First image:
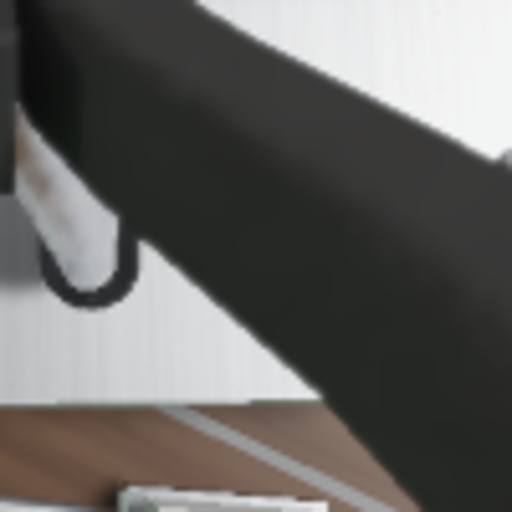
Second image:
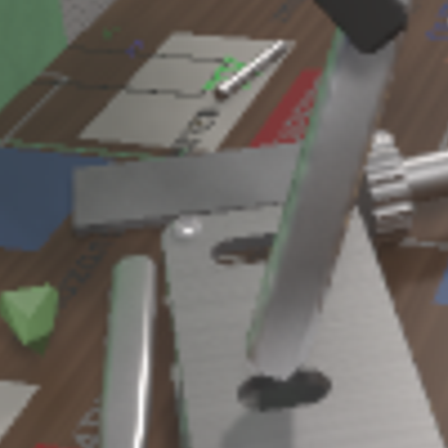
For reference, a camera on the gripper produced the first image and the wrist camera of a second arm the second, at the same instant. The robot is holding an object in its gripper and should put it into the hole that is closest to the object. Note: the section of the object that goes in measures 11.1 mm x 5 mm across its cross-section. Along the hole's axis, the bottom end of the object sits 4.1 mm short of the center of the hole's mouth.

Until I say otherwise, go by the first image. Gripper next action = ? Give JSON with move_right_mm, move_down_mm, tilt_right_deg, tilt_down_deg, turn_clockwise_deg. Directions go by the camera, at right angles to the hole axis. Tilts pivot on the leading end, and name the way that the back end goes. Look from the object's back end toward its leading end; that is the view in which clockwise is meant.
{"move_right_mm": -0.5, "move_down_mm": -2.3, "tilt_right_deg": 18, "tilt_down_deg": 23, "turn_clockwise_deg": -4}
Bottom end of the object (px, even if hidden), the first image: (99, 250)
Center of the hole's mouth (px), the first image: (89, 227)
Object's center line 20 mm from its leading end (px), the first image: (51, 160)
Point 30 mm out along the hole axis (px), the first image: (131, 220)
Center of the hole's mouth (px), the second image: (284, 389)
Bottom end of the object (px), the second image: (269, 373)
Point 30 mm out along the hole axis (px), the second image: (270, 240)
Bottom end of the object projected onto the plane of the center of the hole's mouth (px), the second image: (271, 393)
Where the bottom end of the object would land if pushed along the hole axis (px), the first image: (94, 251)
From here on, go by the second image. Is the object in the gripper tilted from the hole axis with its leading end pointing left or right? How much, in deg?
Left, 21°
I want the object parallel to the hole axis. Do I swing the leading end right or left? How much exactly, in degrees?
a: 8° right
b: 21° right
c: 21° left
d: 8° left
b
